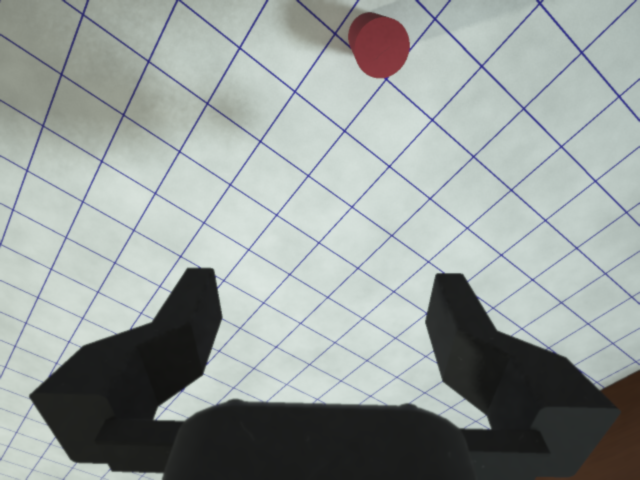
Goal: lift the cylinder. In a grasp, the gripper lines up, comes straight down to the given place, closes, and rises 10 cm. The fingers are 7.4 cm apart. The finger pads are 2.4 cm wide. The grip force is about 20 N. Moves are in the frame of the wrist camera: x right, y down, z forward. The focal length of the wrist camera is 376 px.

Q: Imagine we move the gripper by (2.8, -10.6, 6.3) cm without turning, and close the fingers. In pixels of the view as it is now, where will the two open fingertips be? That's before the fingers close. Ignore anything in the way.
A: (305, 72) and (448, 74)

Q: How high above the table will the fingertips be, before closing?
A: 7.1 cm

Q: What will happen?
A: It's held firmly, and lifts cleanly.
